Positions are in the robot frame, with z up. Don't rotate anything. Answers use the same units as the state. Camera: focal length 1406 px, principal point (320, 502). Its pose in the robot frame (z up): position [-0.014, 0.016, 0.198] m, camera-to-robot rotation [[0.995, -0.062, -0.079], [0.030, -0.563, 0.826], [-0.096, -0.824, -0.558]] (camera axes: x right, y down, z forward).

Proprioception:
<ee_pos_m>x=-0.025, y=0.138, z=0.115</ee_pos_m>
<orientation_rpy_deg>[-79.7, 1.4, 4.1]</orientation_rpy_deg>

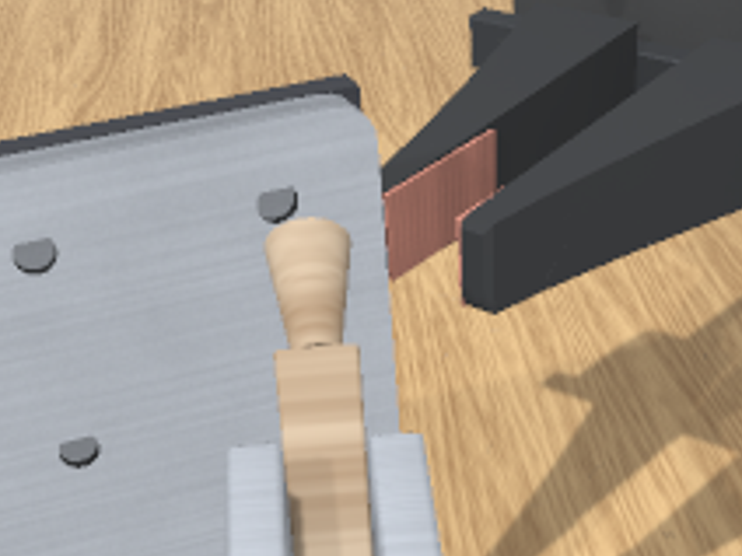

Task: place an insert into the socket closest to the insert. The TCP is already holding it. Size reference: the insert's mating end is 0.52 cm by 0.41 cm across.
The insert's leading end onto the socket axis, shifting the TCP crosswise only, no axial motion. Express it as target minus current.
x=0.000, y=0.000, z=-0.001
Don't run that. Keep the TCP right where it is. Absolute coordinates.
x=-0.025, y=0.138, z=0.115
